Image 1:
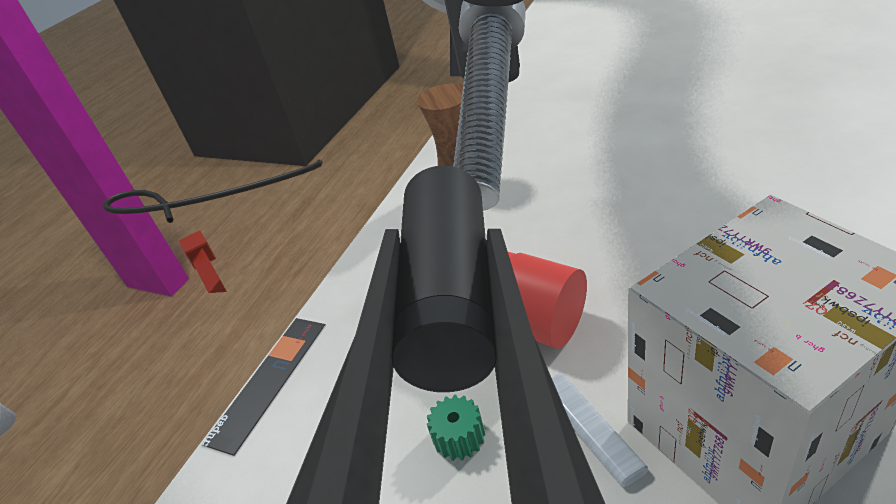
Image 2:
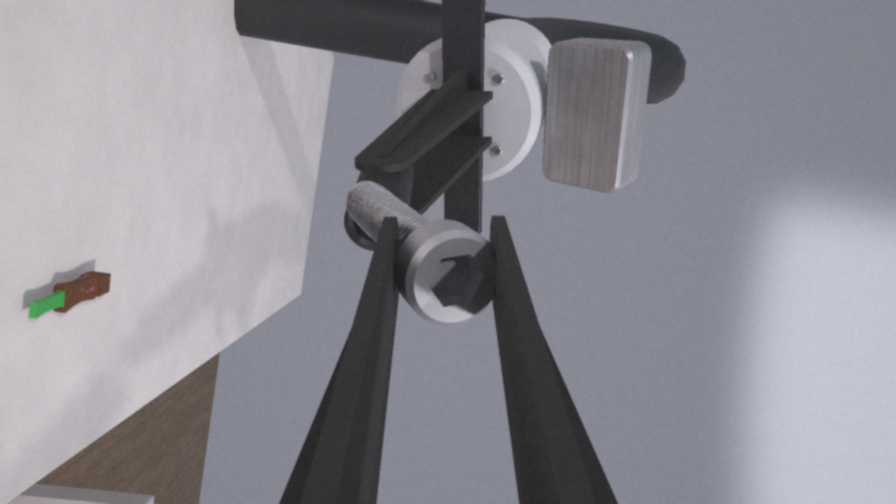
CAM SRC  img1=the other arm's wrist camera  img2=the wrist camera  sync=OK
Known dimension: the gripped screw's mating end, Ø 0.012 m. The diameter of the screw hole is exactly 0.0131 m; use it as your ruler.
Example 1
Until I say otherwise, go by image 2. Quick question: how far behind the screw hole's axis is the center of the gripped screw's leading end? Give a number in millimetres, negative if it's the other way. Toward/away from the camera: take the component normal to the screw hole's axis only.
-6.6

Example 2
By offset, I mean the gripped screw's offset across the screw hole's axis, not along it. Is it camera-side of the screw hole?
Yes.

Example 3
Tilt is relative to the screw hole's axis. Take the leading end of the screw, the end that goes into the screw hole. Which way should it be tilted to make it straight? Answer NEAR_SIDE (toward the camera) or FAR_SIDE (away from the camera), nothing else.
NEAR_SIDE

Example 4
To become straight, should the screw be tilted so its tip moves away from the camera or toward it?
It should be tilted so its tip moves toward the camera.

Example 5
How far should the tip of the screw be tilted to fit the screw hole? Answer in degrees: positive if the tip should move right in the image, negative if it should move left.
+17°

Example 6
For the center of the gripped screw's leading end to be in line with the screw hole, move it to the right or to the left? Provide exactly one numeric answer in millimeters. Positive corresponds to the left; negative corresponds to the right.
-4.0

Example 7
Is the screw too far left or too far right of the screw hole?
left
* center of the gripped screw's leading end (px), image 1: [474, 198]
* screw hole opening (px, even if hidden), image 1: [442, 199]
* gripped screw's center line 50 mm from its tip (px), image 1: [489, 50]
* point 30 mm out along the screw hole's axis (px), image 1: [442, 135]
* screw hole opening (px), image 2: [375, 222]
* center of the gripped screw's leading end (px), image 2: [366, 201]
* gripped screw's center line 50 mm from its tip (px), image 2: [426, 254]
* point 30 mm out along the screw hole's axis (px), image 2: [363, 270]
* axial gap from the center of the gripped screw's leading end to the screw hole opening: 2.8 mm
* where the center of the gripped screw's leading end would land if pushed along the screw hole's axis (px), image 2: [367, 197]
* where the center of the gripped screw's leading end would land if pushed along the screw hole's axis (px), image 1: [474, 205]
